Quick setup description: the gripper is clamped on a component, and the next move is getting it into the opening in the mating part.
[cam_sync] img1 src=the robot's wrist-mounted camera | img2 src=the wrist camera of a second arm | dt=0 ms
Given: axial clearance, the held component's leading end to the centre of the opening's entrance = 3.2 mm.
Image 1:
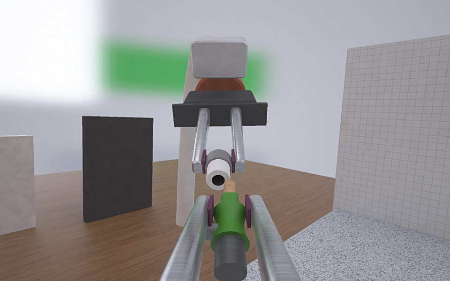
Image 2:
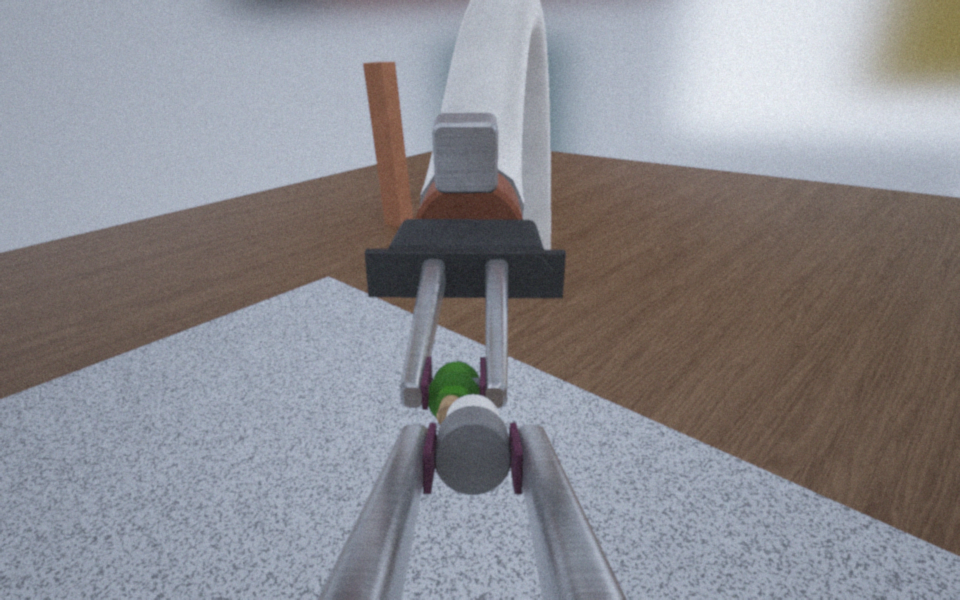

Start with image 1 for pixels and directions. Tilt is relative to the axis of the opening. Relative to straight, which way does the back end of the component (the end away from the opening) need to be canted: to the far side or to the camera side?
Camera side
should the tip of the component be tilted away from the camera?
yes
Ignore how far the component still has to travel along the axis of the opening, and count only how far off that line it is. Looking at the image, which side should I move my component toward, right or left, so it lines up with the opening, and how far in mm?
Left, 6.5 mm
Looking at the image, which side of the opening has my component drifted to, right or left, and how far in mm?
Right, 6.5 mm
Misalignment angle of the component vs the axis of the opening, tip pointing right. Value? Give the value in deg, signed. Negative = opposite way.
1.1
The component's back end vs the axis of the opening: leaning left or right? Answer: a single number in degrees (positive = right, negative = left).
-1.1
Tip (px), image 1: (229, 183)
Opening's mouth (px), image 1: (218, 180)
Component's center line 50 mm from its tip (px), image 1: (230, 264)
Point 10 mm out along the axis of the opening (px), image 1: (217, 190)
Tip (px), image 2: (448, 417)
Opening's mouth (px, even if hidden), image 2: (473, 420)
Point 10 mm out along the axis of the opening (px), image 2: (473, 407)
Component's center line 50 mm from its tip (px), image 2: (458, 380)
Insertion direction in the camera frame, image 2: [0.01, 0.14, -0.99]
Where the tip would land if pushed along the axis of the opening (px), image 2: (448, 421)
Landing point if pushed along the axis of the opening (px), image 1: (229, 180)
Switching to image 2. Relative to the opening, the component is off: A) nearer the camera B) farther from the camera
B
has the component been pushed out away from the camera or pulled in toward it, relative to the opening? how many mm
pushed out away from the camera, 0.9 mm
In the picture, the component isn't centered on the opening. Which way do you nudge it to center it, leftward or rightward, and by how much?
Rightward, 6.5 mm
